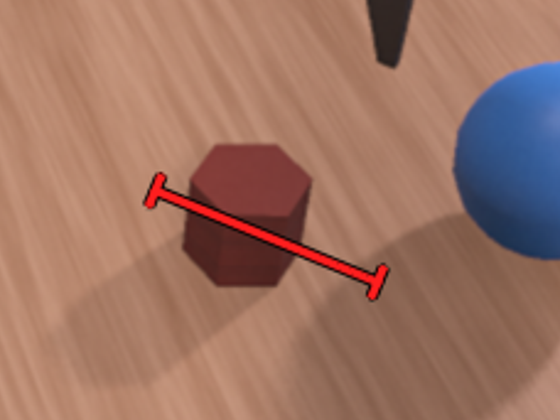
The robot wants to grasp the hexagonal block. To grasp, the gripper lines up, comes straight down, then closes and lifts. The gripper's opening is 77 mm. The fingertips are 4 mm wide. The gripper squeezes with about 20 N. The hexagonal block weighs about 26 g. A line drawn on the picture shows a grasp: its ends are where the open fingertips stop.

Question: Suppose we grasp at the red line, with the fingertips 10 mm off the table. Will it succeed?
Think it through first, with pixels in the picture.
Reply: Open fingertips: (155, 190) and (377, 282)
Way in: clear.
The fingers overlap it by 21 mm from their tips.
Width at the pads: 32 mm
Once gripped, the pads press on it head-on.
Weight: about 26 g
Center of mass: (246, 214), 1 mm horizontally from the middle of where it's gripped
The pads can hold that.
Answer: Yes
